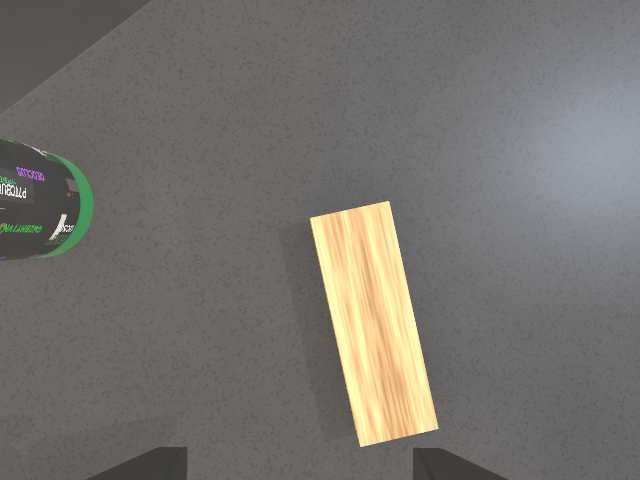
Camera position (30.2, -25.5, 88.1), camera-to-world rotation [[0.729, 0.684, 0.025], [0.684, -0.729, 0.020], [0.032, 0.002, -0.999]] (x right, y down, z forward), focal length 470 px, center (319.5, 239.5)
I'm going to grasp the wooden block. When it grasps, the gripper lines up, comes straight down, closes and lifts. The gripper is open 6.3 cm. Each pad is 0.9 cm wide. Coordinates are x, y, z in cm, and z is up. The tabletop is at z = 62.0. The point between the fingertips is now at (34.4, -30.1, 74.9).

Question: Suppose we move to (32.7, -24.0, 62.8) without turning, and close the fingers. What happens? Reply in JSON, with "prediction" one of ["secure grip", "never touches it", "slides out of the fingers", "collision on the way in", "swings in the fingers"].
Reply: {"prediction": "secure grip"}
